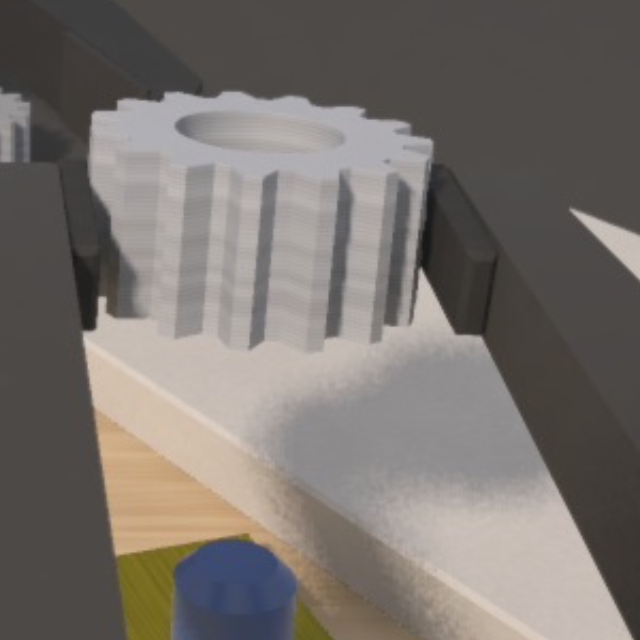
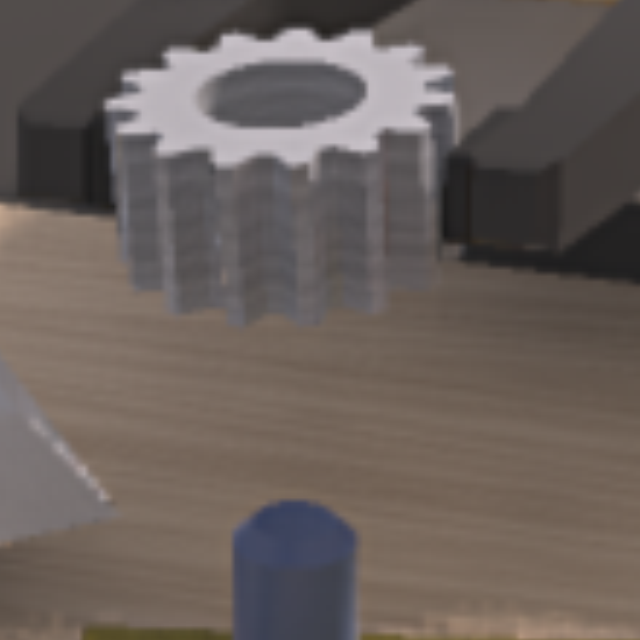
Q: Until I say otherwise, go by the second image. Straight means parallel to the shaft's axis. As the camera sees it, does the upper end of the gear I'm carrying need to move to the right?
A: Yes
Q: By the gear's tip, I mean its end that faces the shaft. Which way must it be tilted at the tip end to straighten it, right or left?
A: left
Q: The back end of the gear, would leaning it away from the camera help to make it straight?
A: Yes
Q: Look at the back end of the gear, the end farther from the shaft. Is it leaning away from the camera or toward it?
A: Toward it
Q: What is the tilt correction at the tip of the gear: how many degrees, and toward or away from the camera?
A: 3° toward the camera
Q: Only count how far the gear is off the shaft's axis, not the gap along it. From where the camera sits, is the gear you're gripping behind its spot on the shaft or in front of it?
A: In front
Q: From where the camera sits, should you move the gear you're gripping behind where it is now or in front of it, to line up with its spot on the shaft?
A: Behind
